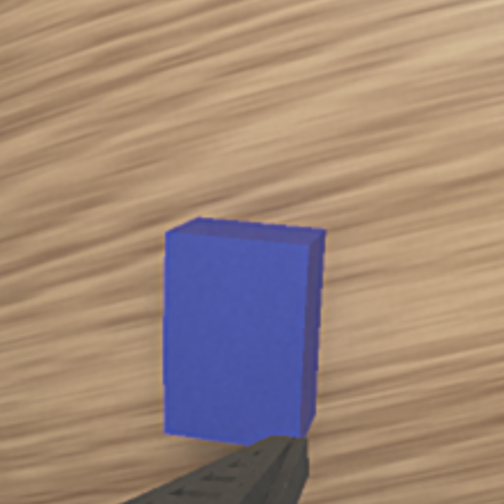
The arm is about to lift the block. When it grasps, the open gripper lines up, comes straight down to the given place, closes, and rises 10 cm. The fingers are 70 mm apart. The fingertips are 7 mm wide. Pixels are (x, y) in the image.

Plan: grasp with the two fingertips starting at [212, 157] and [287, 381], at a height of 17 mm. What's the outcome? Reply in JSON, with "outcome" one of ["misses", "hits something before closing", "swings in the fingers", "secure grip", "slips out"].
{"outcome": "hits something before closing"}
